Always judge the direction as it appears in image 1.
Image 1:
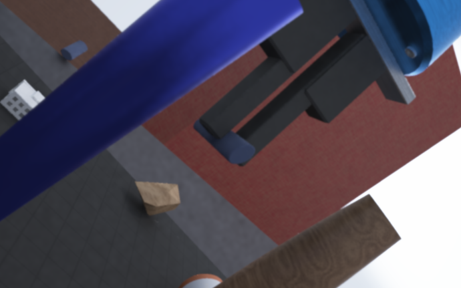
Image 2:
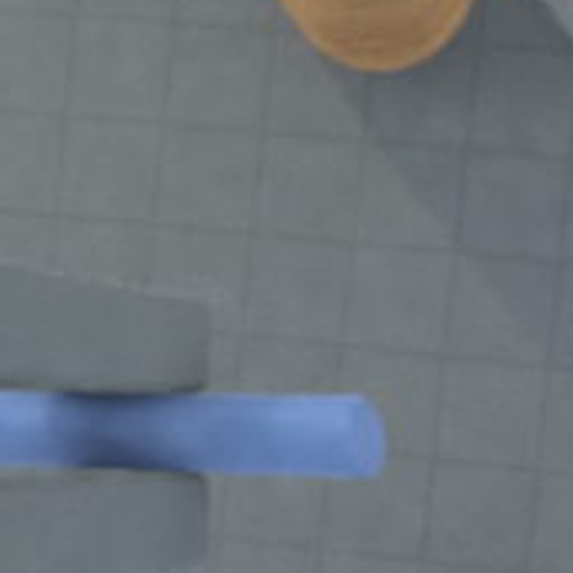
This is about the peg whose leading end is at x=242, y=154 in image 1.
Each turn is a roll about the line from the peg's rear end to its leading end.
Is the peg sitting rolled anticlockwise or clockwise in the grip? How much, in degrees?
Clockwise, 19°
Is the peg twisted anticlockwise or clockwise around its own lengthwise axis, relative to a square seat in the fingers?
Clockwise
